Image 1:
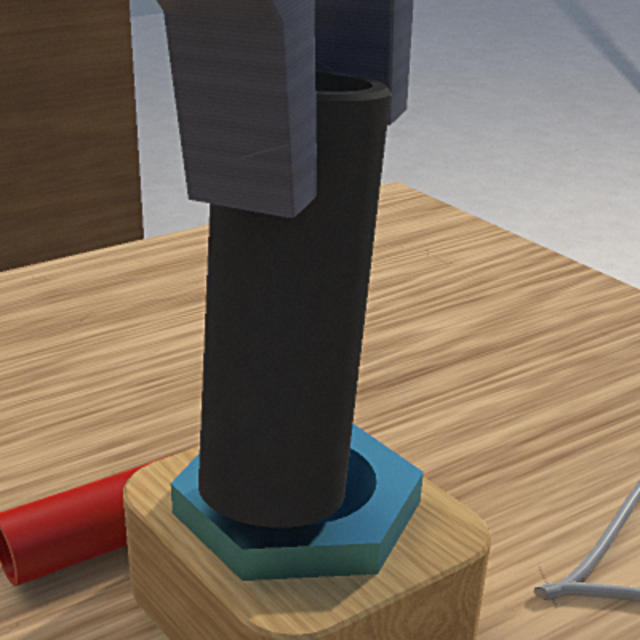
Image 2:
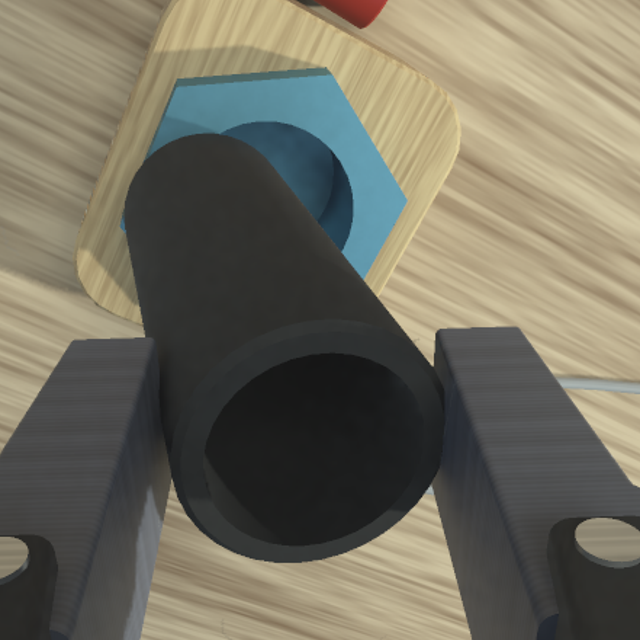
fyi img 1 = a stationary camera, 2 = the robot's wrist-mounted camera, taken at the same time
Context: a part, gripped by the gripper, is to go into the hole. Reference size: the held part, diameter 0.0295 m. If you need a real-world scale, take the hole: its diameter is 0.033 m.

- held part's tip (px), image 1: [271, 488]
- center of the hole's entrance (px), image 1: [297, 477]
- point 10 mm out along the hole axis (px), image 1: [299, 437]
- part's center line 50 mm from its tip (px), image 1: [290, 246]
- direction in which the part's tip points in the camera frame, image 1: [-0.06, 0.89, 0.46]
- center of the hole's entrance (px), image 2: [265, 213]
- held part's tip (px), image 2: [207, 217]
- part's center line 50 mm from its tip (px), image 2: [262, 336]
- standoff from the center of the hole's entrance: 3 mm
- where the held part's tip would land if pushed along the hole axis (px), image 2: [207, 211]
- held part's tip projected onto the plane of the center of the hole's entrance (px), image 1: [271, 502]

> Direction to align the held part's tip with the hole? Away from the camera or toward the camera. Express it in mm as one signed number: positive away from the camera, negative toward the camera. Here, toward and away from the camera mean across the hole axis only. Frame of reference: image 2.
+2

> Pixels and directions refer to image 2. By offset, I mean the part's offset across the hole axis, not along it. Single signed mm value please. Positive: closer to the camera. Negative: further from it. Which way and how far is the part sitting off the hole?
2

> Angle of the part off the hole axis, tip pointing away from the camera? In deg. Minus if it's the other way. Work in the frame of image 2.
-1

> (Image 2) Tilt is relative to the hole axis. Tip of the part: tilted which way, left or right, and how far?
7° to the left

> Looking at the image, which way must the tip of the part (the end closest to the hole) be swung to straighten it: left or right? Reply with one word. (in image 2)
right

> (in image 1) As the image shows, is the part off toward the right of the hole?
No
